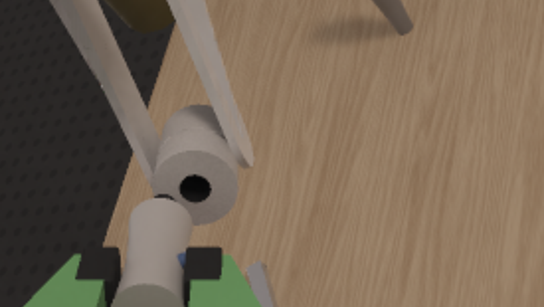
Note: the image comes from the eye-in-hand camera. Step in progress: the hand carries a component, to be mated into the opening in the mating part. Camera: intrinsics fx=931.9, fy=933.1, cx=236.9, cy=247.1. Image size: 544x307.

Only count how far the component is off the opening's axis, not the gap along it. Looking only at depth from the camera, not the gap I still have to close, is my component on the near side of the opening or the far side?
It's on the far side.
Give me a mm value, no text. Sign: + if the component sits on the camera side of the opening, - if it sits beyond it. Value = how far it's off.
-6
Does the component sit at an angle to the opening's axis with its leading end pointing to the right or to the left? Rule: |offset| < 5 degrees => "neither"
neither
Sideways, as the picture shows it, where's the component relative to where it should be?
Too far left
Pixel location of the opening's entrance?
[195, 188]
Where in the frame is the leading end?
[163, 206]
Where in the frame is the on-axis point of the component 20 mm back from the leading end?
[157, 245]
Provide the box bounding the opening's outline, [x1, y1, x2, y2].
[179, 174, 211, 202]
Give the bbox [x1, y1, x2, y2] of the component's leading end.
[149, 193, 178, 218]
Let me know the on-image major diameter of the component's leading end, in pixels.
29 px
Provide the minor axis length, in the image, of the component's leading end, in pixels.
25 px
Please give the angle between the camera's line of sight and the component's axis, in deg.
27.9 degrees
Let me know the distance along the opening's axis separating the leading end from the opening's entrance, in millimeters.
0 mm
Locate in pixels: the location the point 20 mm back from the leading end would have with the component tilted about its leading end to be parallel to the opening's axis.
[156, 249]
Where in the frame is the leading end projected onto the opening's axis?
[195, 189]
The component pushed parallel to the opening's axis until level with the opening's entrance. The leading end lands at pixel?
[163, 205]
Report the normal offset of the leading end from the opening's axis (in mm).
9 mm
